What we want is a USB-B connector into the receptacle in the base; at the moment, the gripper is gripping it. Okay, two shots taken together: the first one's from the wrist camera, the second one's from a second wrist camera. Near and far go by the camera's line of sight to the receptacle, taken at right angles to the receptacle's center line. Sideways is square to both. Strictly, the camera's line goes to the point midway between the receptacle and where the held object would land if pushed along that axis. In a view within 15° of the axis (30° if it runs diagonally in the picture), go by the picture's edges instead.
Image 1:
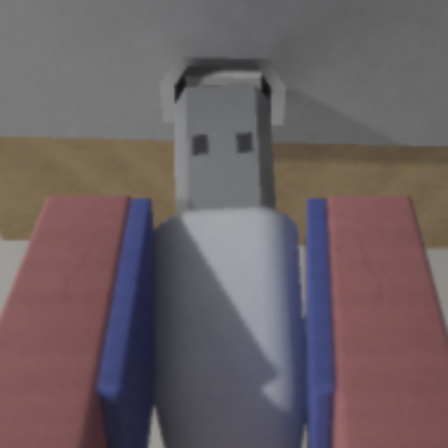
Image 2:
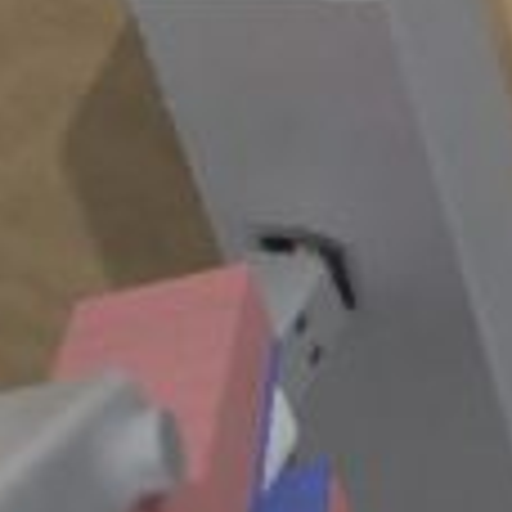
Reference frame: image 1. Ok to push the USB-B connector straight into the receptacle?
Not yet. Swing the USB-B connector's rear end 3 deg left, pivoting on its tip. Turn it 3 deg clockwise, as seen from its rear end. Then push it straight in.
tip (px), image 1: (222, 106)
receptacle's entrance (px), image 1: (223, 92)
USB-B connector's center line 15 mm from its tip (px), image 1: (228, 270)
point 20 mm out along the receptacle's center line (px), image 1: (215, 310)
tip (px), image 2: (302, 287)
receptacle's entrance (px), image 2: (309, 276)
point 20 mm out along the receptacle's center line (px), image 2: (195, 446)
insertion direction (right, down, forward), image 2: [0.38, -0.52, 0.76]
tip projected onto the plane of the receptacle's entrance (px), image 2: (309, 276)
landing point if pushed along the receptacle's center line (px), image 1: (223, 92)
